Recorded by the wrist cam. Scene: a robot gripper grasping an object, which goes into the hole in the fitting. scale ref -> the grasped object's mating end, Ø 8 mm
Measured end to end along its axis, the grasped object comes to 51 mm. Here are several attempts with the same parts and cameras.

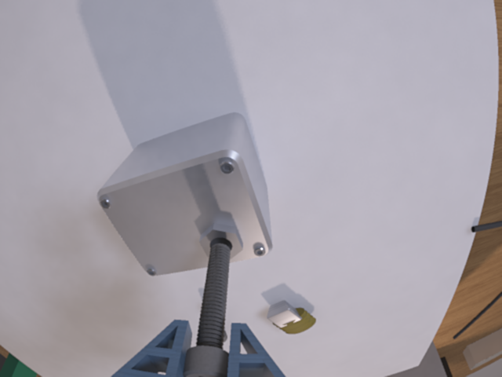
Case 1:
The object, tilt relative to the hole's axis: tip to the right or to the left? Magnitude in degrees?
0 degrees
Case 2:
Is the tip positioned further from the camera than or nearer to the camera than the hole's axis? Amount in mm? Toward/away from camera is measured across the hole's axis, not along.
0.0 mm
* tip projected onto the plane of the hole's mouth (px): [221, 245]

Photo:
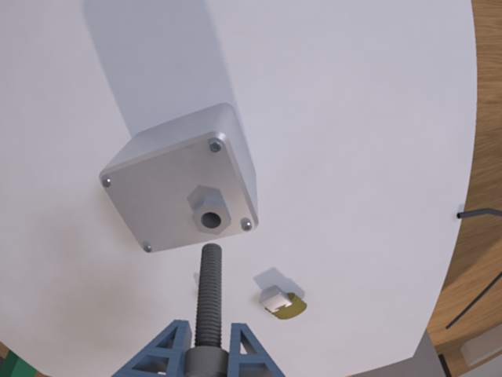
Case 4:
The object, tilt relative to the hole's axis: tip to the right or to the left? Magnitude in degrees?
3 degrees left
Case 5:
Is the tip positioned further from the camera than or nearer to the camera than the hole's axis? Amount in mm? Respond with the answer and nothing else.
0.8 mm further
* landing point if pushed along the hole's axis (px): [215, 222]

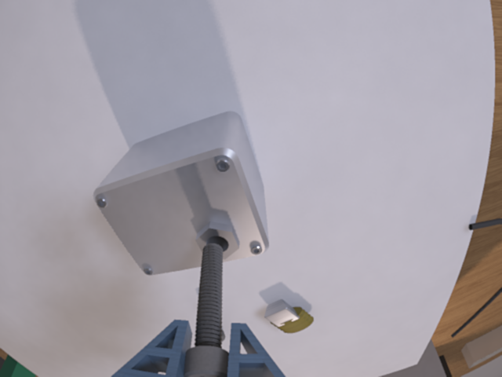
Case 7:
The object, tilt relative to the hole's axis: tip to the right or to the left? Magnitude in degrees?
3 degrees left
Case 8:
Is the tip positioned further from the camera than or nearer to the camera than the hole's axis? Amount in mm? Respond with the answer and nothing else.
0.8 mm further
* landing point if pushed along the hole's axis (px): [213, 245]

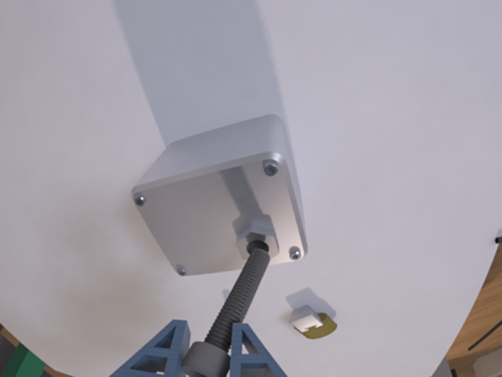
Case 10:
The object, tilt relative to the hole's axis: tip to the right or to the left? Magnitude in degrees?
15 degrees right
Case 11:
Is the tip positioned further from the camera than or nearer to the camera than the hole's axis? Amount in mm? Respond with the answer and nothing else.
0.9 mm further
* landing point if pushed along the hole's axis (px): [261, 250]

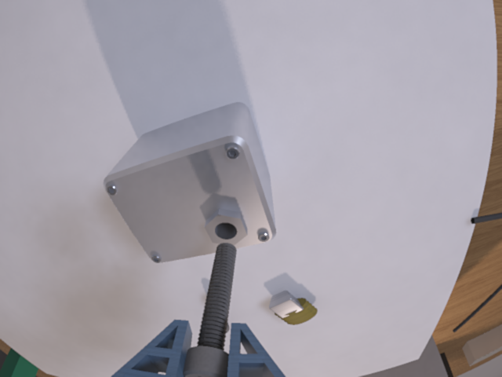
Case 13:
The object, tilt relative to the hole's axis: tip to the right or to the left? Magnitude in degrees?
3 degrees right
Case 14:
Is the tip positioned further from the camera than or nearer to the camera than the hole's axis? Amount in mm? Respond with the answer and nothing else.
2.4 mm further
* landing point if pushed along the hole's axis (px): [228, 235]

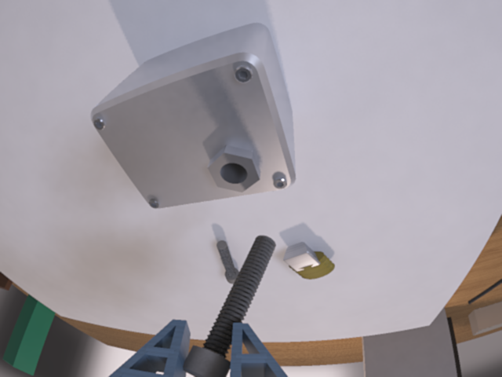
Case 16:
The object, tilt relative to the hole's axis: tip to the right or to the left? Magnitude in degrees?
16 degrees right
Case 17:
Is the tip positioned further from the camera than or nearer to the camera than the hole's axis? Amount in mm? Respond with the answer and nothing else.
21.6 mm further
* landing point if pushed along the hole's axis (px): [267, 221]

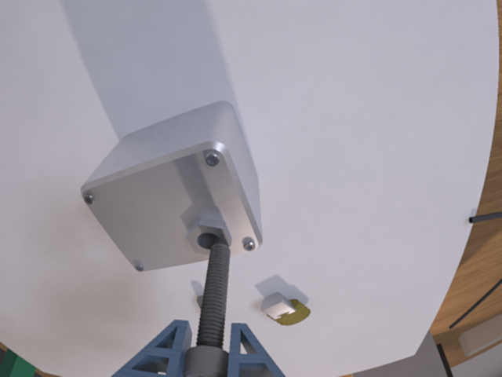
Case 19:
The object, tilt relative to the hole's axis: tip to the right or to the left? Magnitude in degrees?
1 degree right
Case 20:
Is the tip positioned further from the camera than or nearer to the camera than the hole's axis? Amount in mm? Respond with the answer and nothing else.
3.8 mm further
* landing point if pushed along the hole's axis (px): [220, 249]

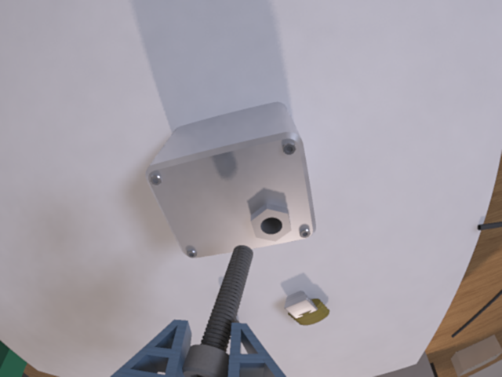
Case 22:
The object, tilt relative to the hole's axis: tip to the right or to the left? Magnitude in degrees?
11 degrees right
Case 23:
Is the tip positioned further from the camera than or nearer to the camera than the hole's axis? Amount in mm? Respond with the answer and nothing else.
3.4 mm further
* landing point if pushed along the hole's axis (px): [244, 233]
